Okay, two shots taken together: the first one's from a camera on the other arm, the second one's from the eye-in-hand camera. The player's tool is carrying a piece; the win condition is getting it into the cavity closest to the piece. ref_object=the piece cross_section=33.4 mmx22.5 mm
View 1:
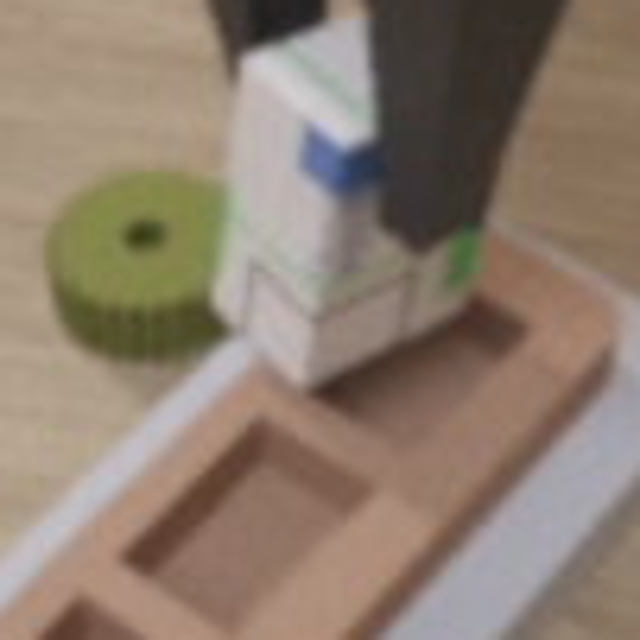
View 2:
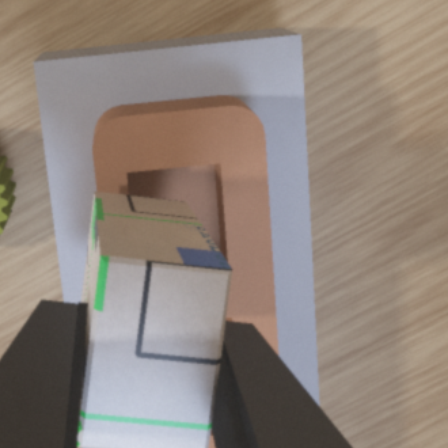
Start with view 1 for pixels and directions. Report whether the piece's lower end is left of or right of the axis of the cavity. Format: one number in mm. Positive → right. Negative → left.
-13
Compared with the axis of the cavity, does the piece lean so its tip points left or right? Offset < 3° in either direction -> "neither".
left
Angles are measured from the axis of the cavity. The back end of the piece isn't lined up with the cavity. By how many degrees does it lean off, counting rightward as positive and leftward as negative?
+7°
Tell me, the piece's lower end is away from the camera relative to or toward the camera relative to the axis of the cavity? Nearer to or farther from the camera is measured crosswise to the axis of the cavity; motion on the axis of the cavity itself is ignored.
away
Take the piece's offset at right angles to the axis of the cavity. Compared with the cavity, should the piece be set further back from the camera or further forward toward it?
Further forward
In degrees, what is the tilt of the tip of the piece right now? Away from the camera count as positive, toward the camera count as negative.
-3°
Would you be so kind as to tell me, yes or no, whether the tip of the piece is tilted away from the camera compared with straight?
No
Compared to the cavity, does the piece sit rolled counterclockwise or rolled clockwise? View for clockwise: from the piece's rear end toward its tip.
clockwise
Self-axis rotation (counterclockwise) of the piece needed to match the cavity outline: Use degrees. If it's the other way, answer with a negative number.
13
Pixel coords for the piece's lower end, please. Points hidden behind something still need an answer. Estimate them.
(337,309)
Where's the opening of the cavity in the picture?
(415,354)
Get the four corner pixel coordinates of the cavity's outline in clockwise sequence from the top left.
(290,384), (420,260), (536,326), (410,457)
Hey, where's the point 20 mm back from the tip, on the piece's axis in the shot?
(355,218)
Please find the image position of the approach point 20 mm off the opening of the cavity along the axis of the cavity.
(421,270)
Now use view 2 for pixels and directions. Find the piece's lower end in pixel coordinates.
(131,262)
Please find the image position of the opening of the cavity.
(179,232)
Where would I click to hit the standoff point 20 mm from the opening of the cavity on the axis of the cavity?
(187,268)
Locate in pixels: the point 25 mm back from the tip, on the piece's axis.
(140,301)
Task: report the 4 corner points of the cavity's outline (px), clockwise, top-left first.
(126,172), (220,163), (230,290), (139,299)
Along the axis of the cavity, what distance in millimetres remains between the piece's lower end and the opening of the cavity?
6 mm
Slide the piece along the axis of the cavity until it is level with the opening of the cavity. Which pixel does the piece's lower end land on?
(131,252)
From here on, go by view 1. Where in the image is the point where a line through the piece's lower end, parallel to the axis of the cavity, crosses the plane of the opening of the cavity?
(337,332)
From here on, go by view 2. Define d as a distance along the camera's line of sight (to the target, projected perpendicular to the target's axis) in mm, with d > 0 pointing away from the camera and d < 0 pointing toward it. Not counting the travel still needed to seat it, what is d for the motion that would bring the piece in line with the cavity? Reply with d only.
-4
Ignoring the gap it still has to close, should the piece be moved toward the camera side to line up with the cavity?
Yes
